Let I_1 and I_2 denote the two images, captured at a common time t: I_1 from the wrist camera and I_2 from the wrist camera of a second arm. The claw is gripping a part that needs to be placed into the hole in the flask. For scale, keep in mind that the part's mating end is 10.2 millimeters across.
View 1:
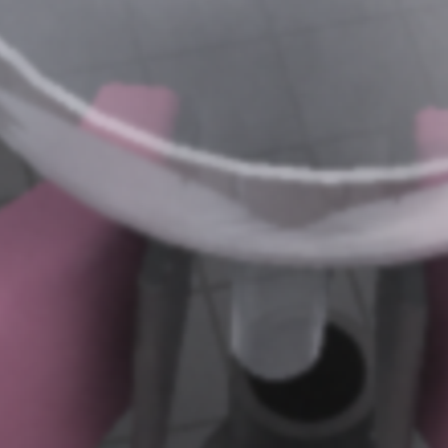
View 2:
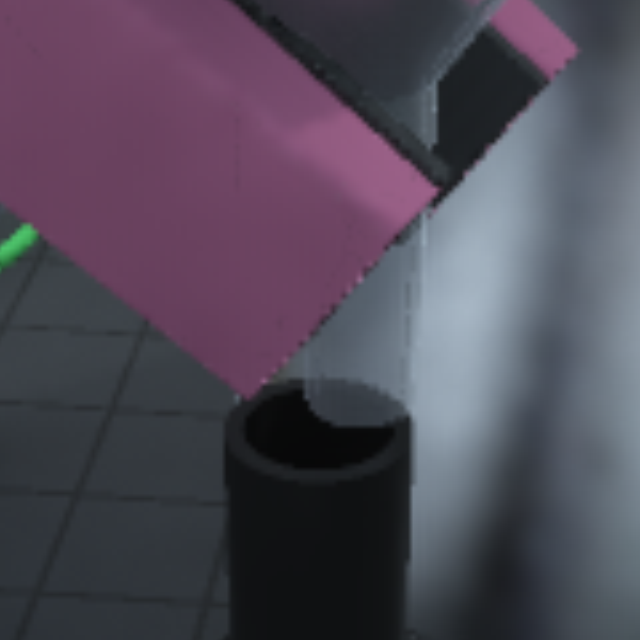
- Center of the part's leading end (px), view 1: [275, 341]
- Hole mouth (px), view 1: [306, 369]
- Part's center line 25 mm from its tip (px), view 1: [288, 200]
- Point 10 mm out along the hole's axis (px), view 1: [312, 317]
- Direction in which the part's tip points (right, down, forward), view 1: [-0.07, 0.69, 0.72]
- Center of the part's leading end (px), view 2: [360, 398]
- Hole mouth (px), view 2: [319, 427]
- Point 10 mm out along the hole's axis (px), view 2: [319, 315]
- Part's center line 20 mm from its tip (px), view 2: [364, 166]
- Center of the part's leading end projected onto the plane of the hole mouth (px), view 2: [360, 413]
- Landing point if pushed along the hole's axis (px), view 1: [275, 348]
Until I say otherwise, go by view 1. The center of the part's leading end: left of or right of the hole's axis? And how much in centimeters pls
0.32 cm left
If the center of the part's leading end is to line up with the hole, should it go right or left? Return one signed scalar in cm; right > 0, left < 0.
0.32
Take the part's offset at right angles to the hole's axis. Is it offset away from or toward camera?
Away
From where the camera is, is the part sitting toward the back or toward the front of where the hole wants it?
back
